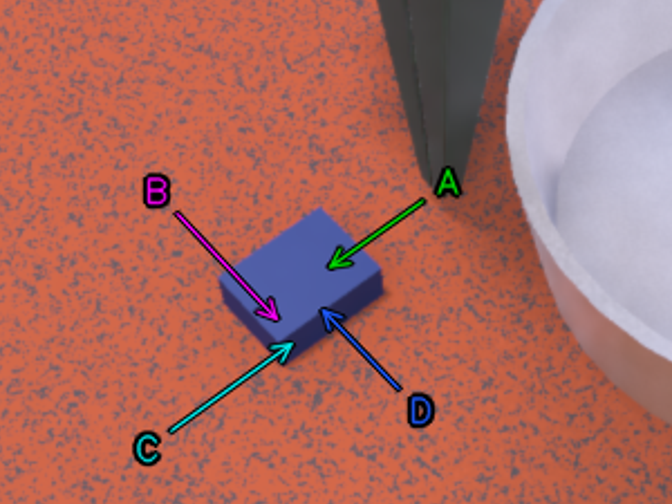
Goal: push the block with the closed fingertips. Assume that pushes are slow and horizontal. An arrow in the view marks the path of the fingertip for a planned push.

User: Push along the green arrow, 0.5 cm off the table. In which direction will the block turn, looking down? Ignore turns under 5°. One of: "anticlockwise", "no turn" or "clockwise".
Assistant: no turn
